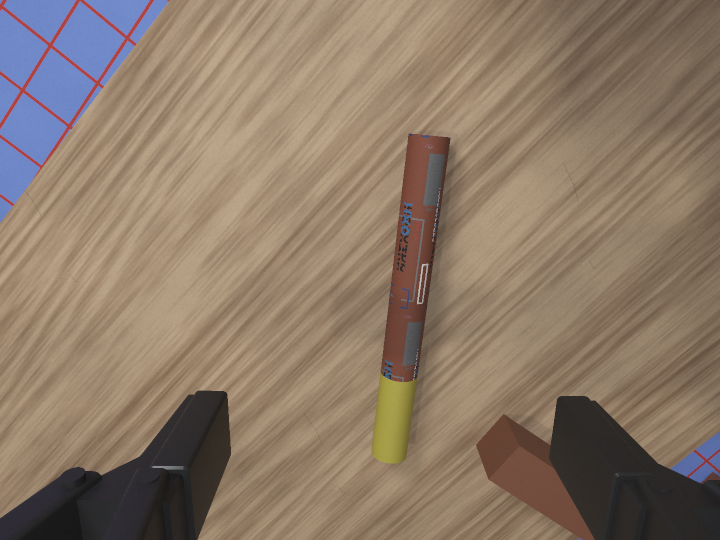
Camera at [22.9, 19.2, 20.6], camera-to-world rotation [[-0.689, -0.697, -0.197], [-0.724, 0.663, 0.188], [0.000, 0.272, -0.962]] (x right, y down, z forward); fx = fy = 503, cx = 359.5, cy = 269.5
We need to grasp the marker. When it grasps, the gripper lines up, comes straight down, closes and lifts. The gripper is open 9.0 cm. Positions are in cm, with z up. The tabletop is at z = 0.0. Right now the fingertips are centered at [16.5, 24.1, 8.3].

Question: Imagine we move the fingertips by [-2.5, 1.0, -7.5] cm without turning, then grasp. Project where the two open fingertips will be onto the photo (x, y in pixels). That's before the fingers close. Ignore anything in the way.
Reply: [299, 376] and [505, 379]

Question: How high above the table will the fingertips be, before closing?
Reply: 0.8 cm

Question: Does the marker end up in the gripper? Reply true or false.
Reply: true

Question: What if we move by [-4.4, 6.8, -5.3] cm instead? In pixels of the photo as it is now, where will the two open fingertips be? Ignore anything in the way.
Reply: [228, 516] and [441, 518]

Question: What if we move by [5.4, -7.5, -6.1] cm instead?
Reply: [305, 94] and [563, 98]

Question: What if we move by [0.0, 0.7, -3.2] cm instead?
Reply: [239, 384] and [502, 388]

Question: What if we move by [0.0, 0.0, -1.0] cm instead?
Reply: [238, 404] and [539, 408]

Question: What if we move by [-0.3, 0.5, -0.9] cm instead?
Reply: [233, 422] and [535, 427]

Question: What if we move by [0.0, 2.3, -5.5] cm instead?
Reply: [224, 380] and [453, 384]

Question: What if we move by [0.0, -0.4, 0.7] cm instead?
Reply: [233, 429] and [573, 434]

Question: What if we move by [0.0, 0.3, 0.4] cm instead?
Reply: [218, 440] and [549, 444]
